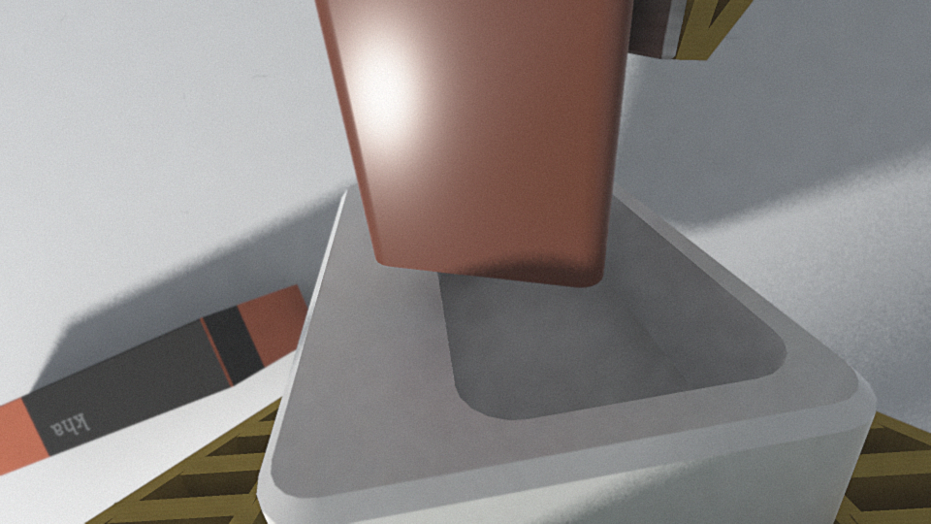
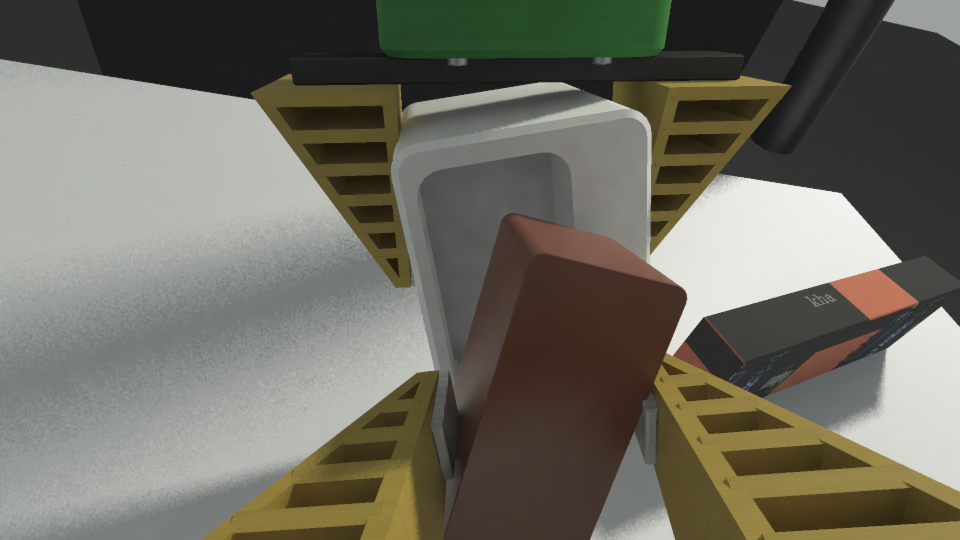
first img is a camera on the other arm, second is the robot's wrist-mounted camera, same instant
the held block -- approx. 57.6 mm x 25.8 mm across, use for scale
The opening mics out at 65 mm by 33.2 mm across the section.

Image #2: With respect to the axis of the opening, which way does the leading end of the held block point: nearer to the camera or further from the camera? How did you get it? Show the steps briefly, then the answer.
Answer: If it were straight, the held block would be seen about 36° from end-on
It's seen about 28° from end-on
Its back end leans 36 - 28 = 8° nearer to the camera, so its leading end points further from the camera
So: Further
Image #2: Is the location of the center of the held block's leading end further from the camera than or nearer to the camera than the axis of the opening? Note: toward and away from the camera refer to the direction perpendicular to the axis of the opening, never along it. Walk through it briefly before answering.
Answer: Image #2: leading end at (524, 348), opening at (509, 296)
Image #1: leading end at (526, 161), opening at (546, 245)
Let g be the gap along the axis, d the offset away from image #2's camera, and s the offset to the right in image #2
s ≈ -0.5 mm
In image #2 it looks 12.0 mm out along the axis: 0.5 g + 0.86 d = 12.0
In image #1 it looks 13.0 mm out along the axis: 0.89 g + 0.41 d - 0.18 s = 13.0
Solving: g = 11.0 mm, d = 7.5 mm
So: Further
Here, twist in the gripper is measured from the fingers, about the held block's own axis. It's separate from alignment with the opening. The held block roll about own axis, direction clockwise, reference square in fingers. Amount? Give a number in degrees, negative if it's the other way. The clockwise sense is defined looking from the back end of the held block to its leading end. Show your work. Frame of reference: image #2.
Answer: Across its leading end, its midline runs from (468, 336) to (577, 359)
Square in the fingers, that would run from (466, 357) to (580, 339)
So it's rolled about 23° clockwise
So: 23
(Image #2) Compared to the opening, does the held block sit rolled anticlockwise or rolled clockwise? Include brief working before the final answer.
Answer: Across its leading end, its midline runs from (468, 336) to (577, 359)
Matched to the opening, that would run from (466, 358) to (580, 338)
So it's rolled about 24° clockwise
So: Clockwise
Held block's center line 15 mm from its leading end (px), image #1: (525, 57)
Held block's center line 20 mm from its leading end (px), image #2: (541, 396)
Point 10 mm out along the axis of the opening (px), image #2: (516, 318)
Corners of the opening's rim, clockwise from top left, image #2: (411, 174), (569, 147), (584, 390), (461, 413)
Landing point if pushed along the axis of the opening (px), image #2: (515, 322)
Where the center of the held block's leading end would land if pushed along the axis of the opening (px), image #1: (529, 227)
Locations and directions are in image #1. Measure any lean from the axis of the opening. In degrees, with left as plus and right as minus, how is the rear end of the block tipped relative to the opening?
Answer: -2°
